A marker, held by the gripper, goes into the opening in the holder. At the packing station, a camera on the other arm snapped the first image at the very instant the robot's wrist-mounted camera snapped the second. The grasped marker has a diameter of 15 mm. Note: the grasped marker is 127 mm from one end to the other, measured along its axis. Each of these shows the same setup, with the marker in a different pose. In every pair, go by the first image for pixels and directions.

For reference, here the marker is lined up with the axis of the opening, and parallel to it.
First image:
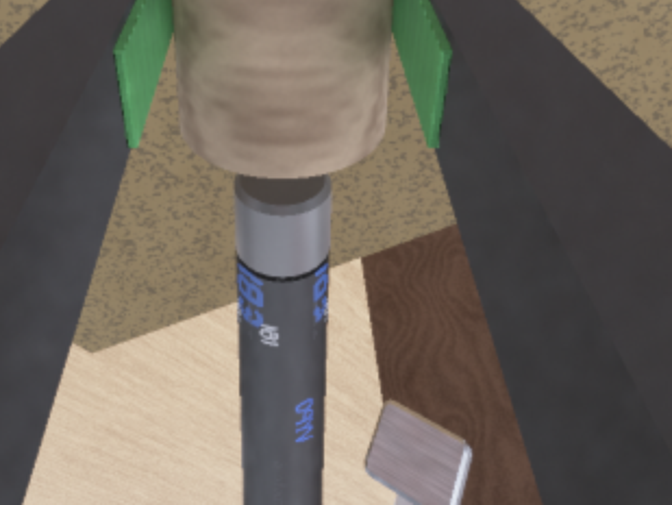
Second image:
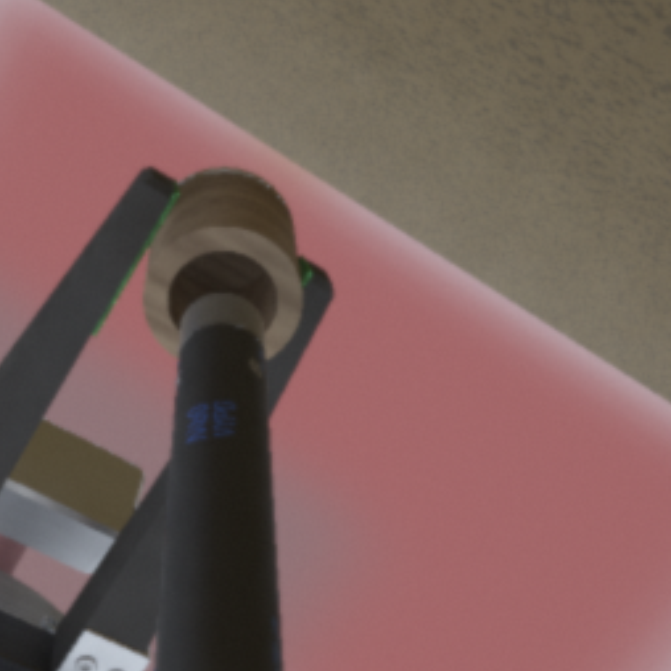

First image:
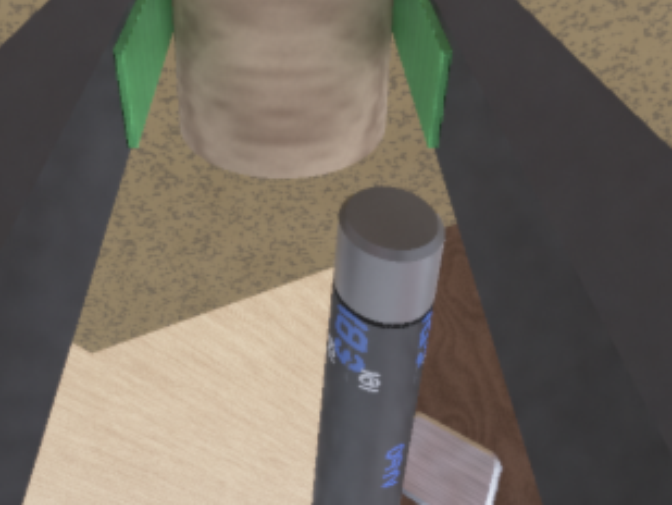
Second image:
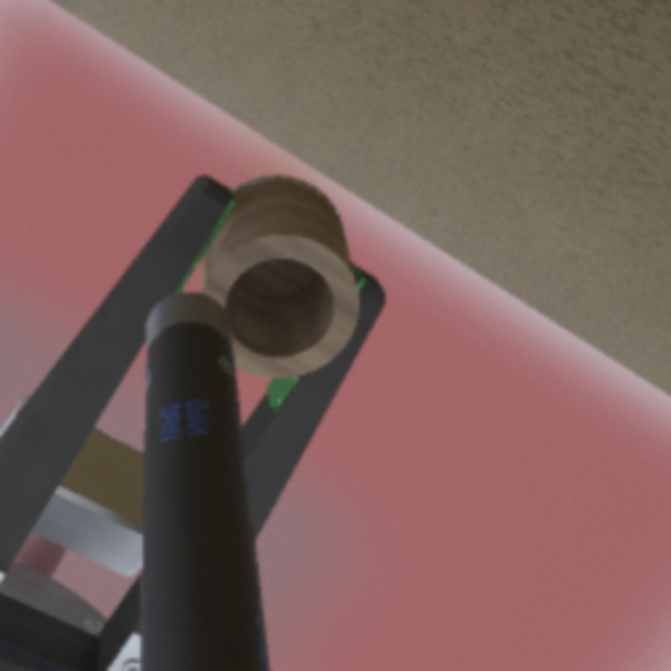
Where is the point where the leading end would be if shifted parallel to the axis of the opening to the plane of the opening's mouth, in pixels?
(396, 141)
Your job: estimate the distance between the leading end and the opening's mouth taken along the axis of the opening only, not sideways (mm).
12.2 mm
